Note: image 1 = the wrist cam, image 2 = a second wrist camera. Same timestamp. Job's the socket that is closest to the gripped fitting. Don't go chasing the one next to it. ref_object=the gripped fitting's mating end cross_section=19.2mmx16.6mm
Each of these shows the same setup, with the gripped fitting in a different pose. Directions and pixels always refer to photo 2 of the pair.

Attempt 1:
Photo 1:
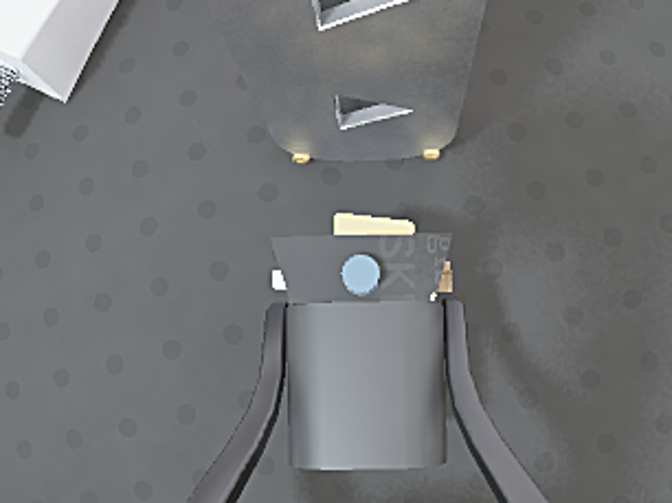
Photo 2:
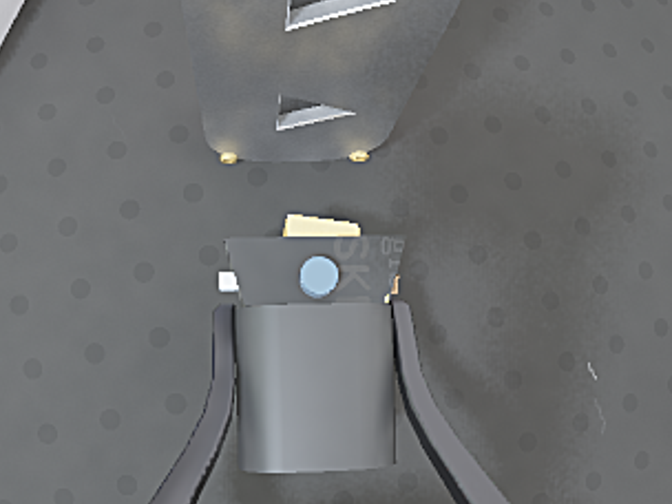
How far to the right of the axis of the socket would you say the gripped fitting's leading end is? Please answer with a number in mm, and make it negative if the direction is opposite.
0.0
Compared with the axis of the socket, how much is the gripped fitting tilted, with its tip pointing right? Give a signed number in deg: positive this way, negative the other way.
0
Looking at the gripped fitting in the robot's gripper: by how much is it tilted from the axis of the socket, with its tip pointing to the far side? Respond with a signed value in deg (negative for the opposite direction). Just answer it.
0
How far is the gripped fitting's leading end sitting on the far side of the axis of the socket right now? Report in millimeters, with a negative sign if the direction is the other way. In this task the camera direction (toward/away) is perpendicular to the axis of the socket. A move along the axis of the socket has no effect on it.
0.0
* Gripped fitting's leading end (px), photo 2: (309, 224)
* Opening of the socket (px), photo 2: (303, 113)

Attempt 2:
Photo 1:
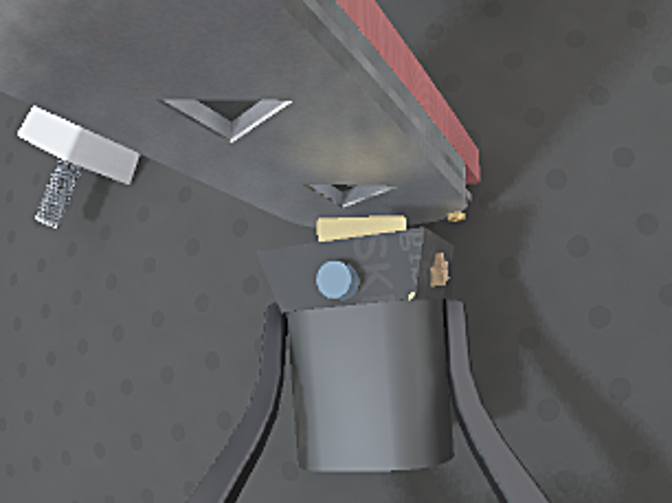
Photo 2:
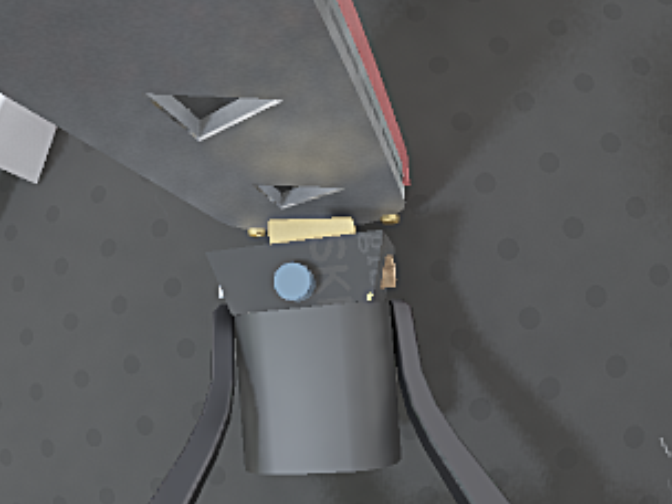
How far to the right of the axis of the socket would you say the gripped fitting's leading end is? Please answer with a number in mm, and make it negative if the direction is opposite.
2.0
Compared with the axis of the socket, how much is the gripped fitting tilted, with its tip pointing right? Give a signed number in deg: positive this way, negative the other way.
-3
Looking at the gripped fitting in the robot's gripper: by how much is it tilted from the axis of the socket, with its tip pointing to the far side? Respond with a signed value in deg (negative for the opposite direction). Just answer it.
-3
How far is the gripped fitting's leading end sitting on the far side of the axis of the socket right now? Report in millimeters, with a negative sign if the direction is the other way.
1.2
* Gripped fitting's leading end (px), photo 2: (303, 224)
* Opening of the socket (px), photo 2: (293, 194)

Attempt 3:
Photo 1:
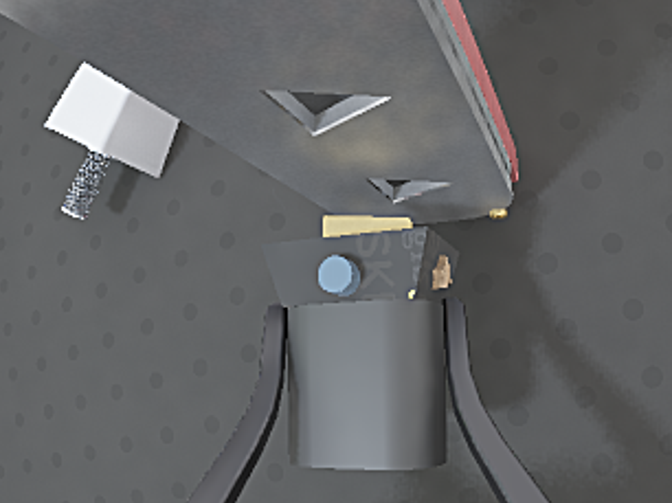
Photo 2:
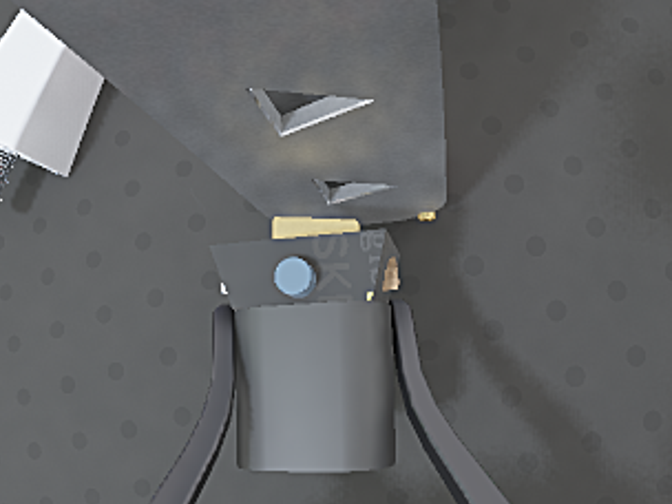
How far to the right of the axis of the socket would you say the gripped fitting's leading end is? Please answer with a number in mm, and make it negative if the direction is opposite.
-8.8
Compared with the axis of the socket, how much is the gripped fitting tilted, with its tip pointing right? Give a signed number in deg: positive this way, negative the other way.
0
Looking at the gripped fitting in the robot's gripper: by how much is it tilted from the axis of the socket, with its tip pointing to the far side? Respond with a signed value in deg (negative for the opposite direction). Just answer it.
0
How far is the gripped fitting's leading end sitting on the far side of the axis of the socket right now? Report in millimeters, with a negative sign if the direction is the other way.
-4.7
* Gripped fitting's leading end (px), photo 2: (309, 224)
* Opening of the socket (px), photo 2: (346, 190)

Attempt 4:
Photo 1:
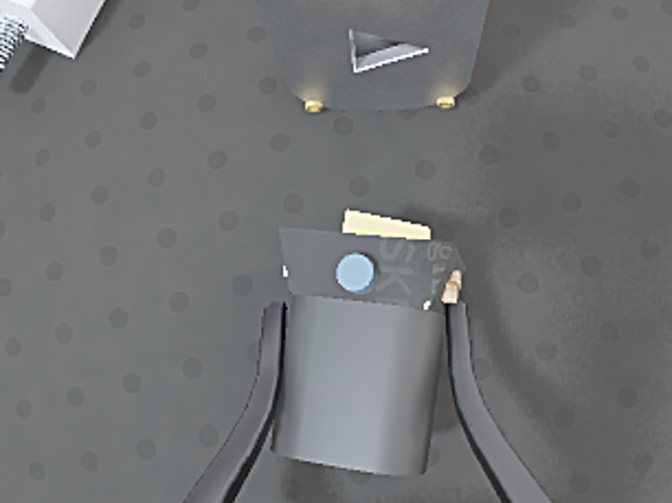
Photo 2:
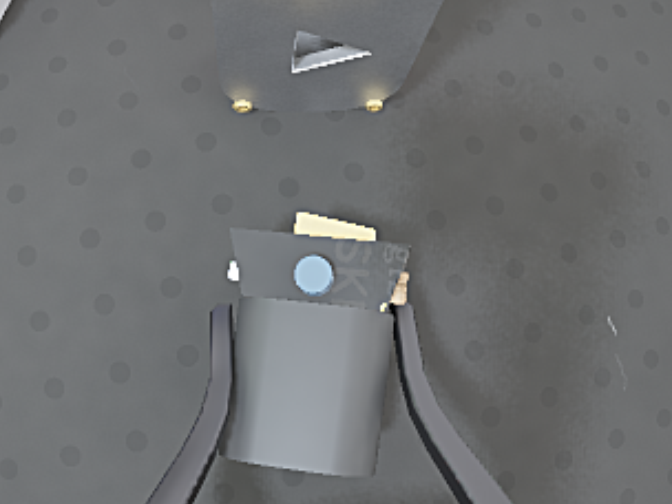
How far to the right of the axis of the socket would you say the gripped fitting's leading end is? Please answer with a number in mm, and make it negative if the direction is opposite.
-1.0
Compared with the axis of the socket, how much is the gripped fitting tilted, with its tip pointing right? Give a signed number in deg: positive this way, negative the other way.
9
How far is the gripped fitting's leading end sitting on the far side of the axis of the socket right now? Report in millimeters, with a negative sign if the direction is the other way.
6.3
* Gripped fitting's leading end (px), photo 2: (326, 224)
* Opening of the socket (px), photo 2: (320, 52)

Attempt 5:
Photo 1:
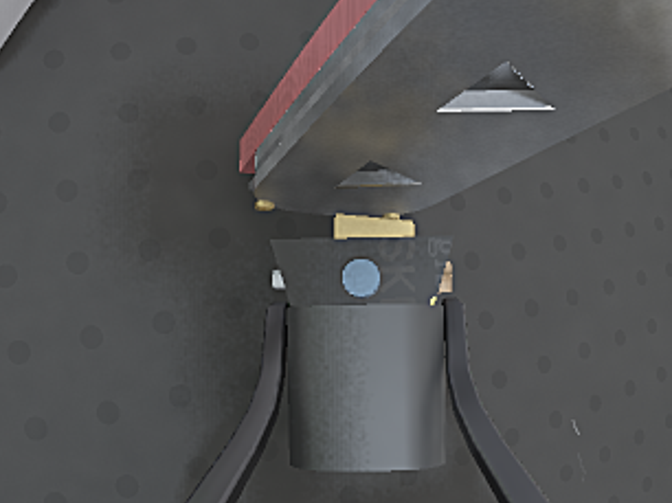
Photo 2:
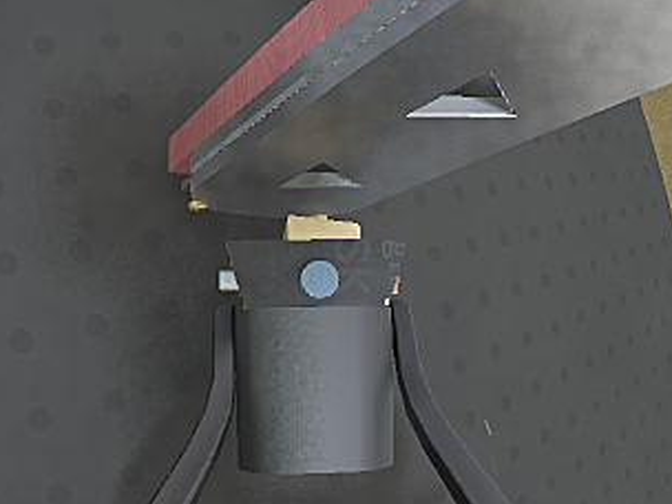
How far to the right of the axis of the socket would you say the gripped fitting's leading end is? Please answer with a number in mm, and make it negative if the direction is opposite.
-2.7
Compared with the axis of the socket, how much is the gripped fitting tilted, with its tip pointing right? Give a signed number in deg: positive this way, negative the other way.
1
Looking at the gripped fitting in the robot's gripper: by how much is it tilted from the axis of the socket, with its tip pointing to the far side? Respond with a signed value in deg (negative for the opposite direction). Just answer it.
-3
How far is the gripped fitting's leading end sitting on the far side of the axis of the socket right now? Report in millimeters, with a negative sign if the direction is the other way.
-0.9
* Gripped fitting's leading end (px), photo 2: (310, 223)
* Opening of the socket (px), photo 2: (320, 180)

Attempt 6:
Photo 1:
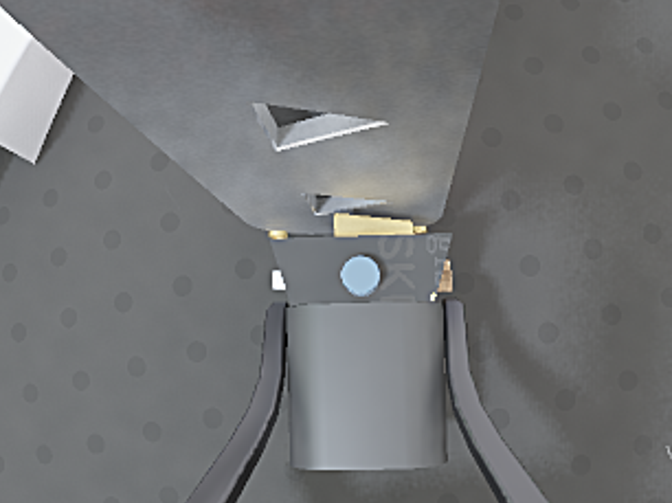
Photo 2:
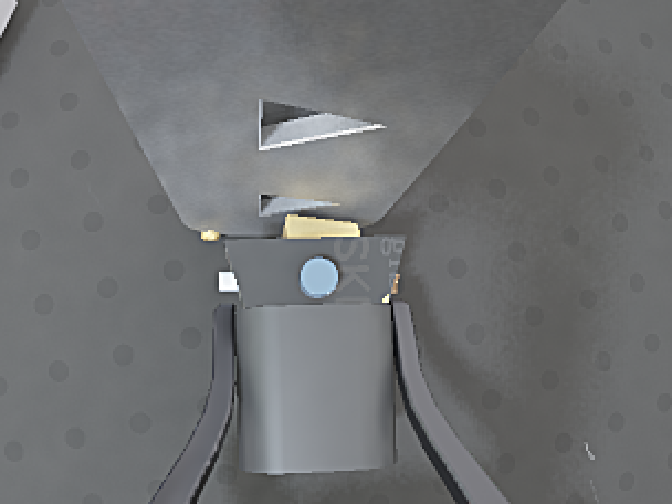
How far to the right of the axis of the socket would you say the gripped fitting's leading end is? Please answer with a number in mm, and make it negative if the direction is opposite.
4.6
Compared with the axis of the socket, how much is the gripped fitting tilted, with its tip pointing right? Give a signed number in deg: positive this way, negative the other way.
0
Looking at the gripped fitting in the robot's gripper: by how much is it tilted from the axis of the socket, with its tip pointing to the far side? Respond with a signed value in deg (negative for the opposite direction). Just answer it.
1
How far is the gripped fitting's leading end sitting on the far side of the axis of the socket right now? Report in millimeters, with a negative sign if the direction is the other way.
6.7
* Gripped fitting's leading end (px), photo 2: (308, 224)
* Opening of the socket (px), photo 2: (286, 205)
